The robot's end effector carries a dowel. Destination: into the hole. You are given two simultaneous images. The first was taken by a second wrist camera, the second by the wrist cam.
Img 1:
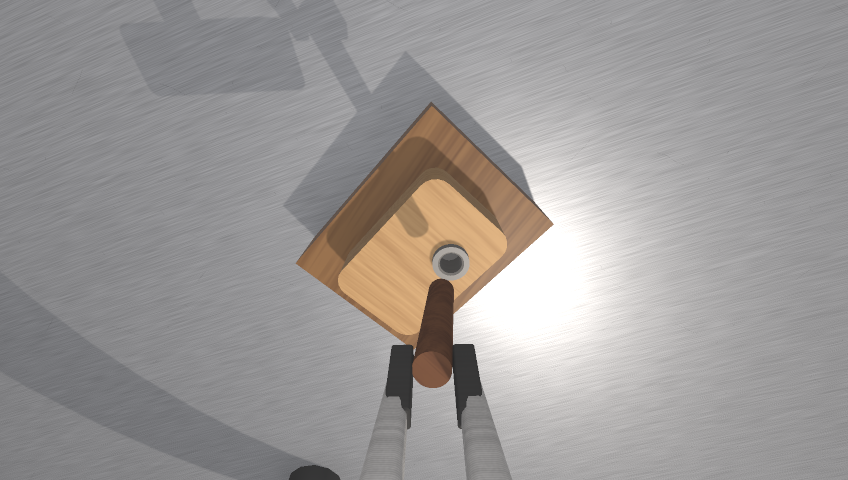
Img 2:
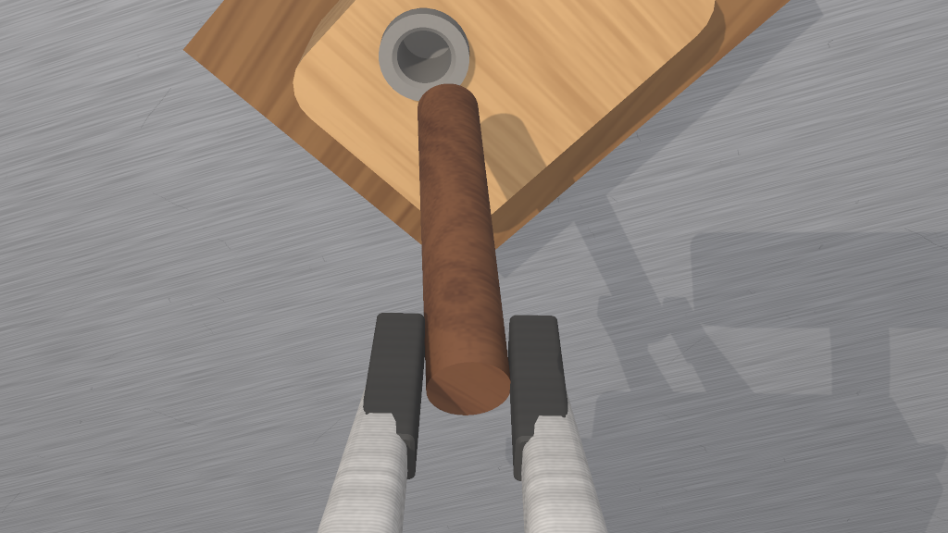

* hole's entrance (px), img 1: (450, 264)
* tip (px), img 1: (441, 290)
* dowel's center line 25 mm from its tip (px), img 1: (438, 310)
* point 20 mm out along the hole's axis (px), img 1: (453, 281)
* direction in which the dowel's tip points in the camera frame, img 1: [0.08, -0.21, 0.97]
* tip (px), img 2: (447, 109)
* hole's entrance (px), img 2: (423, 58)
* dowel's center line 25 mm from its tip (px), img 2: (453, 188)
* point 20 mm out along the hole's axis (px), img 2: (419, 91)
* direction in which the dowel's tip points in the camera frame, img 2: [-0.06, -0.69, 0.72]
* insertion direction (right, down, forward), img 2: [0.00, -0.54, 0.84]
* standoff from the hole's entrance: 29 mm
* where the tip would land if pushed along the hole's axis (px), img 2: (451, 60)
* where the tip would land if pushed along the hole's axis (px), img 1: (439, 264)

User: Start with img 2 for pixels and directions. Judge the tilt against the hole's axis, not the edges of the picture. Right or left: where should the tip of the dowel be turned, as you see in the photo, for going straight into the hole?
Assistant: right

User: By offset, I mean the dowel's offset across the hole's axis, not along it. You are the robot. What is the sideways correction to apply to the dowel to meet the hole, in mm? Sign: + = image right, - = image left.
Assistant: -6 mm

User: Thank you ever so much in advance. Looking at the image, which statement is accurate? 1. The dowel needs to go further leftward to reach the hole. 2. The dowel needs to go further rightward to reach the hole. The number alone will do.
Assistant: 1

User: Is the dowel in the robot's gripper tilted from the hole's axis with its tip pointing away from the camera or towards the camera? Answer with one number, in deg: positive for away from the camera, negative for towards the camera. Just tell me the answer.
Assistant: -10

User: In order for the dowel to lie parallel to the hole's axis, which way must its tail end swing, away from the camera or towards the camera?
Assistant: towards

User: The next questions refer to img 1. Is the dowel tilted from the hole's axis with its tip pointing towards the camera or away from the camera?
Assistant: away

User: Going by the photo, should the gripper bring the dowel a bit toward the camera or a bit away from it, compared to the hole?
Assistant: A bit away from the camera, 1 mm.

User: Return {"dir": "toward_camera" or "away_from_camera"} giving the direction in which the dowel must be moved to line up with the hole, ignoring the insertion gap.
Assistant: {"dir": "away_from_camera"}
